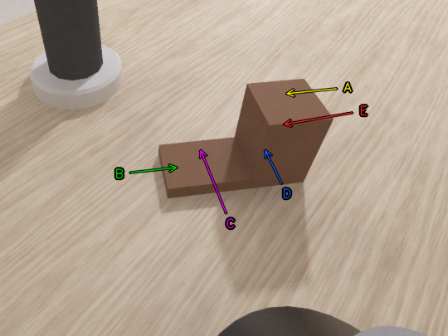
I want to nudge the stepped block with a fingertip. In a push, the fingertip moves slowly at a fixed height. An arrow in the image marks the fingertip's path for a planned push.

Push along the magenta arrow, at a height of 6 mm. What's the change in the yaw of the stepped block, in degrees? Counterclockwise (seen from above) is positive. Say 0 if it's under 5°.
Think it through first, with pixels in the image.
The push goes from [226, 213] to [200, 150].
In the image, it goes mostly up.
The center of mass is at [260, 141]. Projected to the push's height, it's at [254, 160].
The push's line passes left of the center of mass.
Pushing up, left of the center of mass, turns it clockwise.
Answer: -39
